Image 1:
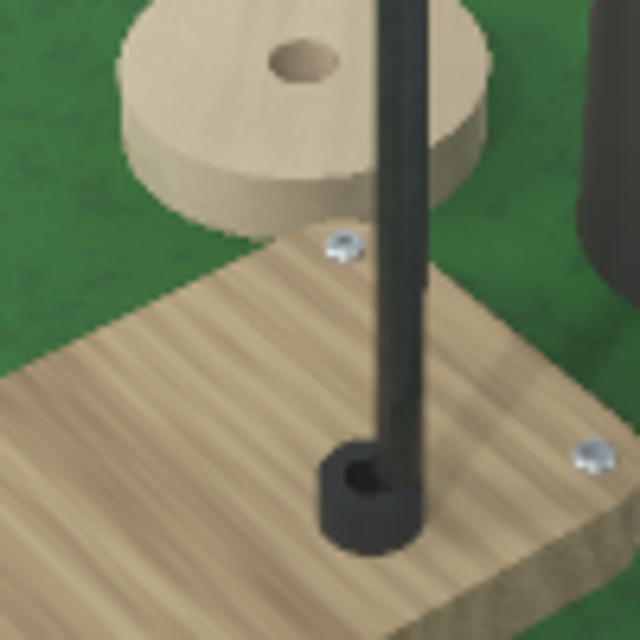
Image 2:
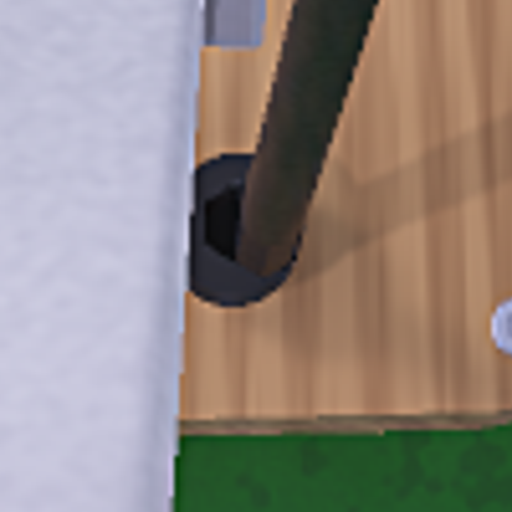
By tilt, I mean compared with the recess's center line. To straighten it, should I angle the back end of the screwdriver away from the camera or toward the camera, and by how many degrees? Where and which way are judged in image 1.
Toward the camera, 3.0 degrees
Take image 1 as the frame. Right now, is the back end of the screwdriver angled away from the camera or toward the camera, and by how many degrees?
Away from the camera, 3.0 degrees
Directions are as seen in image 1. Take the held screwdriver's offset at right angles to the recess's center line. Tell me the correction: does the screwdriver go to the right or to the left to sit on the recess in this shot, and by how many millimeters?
To the left, 2.5 millimeters
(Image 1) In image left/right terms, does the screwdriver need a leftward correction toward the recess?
Yes
